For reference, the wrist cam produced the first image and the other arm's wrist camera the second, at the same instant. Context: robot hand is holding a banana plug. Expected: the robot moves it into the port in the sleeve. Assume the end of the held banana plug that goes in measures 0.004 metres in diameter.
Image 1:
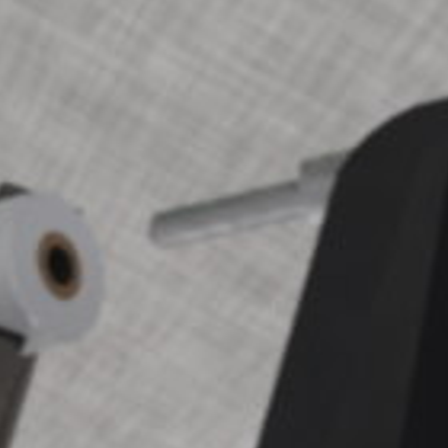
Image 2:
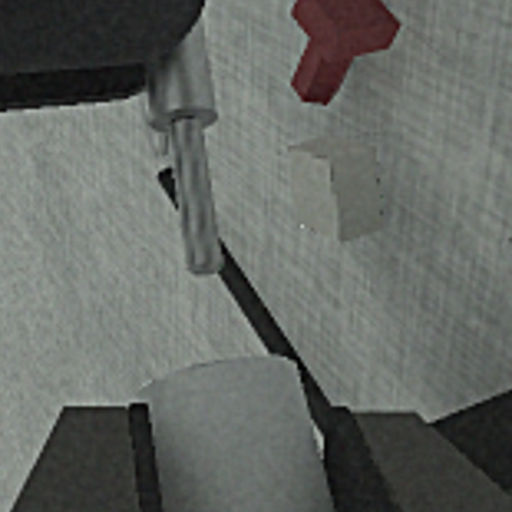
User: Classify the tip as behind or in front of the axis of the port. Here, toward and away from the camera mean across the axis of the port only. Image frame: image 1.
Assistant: Behind
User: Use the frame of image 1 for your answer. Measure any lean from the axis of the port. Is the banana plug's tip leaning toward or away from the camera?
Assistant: It's leaning toward the camera.
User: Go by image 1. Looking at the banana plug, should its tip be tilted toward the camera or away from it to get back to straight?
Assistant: away
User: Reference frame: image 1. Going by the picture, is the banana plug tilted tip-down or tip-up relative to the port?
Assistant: tip-up
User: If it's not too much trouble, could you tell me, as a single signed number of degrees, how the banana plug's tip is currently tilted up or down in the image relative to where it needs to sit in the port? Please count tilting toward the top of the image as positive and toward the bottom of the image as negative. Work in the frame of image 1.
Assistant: +1.7°
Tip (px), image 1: (154, 232)
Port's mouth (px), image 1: (59, 265)
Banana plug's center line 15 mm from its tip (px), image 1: (286, 200)
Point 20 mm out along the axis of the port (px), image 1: (223, 221)
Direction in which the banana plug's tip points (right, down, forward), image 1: [-0.96, 0.23, 0.16]
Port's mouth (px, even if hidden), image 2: (215, 377)
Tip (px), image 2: (205, 272)
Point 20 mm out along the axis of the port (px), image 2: (175, 200)
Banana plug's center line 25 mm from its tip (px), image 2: (176, 66)
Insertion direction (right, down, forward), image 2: [0.15, 0.89, -0.43]
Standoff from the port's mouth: 11.3 mm
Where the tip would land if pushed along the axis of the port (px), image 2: (229, 375)
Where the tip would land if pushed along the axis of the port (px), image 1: (64, 256)
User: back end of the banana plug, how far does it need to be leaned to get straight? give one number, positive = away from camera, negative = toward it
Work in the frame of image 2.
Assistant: +3.1°
